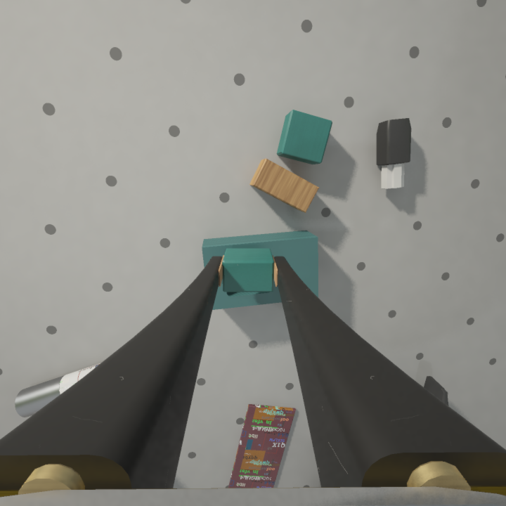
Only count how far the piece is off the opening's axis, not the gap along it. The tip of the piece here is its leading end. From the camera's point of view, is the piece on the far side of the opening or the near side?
The near side

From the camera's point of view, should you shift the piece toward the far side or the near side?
The far side

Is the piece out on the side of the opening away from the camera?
No

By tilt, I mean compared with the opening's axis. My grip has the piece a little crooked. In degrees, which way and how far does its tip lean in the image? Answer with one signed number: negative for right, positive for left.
-6°

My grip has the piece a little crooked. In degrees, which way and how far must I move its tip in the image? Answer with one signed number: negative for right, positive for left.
6°

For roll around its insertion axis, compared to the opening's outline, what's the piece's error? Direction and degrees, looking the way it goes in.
Clockwise 4°
